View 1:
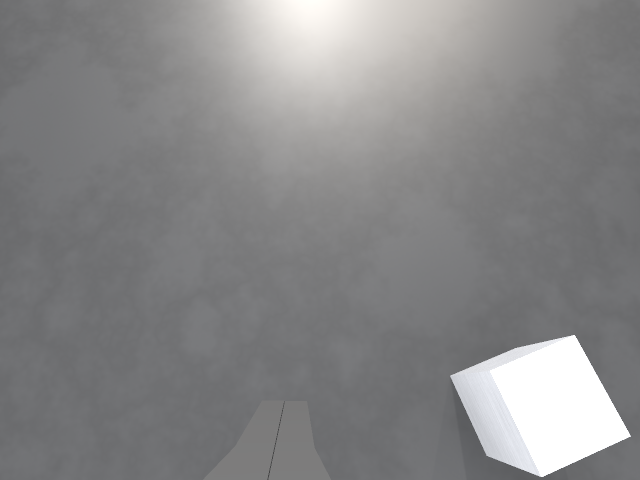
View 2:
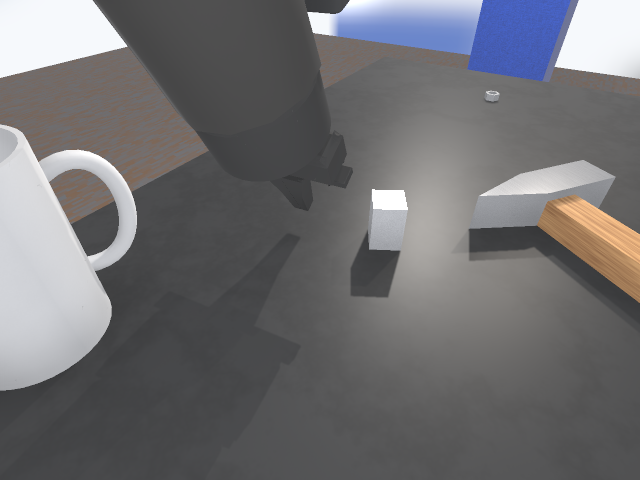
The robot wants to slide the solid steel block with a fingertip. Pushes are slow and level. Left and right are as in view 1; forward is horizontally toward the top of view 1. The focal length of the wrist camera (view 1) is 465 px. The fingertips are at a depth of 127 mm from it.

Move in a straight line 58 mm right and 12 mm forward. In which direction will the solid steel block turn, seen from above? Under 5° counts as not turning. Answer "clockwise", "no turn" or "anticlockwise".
clockwise

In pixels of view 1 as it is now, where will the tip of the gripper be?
(492, 372)

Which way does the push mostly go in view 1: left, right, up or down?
right

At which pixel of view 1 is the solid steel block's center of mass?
(526, 401)

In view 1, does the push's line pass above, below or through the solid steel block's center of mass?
Above it
